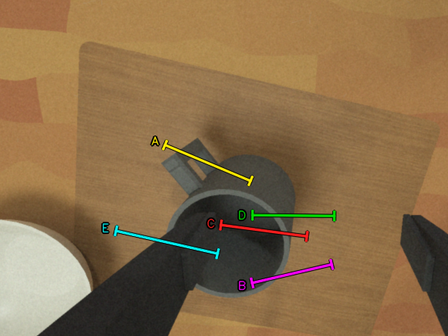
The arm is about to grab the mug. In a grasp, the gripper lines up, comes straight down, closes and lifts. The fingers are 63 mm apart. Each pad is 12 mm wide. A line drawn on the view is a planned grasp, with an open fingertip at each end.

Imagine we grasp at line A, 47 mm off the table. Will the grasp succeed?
No.
